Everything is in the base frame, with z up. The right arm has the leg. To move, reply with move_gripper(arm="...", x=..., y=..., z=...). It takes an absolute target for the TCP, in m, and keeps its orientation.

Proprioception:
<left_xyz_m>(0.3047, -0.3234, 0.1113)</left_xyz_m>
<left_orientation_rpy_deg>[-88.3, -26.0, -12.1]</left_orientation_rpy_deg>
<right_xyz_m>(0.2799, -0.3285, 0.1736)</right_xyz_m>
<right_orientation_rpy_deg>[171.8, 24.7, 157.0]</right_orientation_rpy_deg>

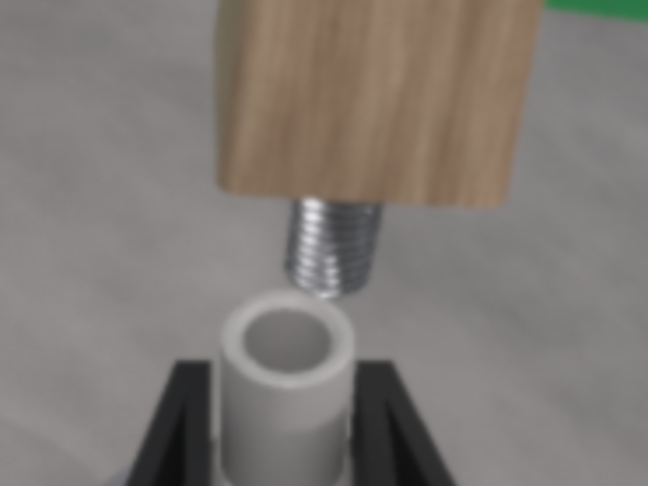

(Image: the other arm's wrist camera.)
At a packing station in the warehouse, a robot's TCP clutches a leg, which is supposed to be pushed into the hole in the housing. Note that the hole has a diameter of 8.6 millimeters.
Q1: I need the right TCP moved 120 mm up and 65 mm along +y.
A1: move_gripper(arm="right", x=0.2799, y=-0.2635, z=0.2936)
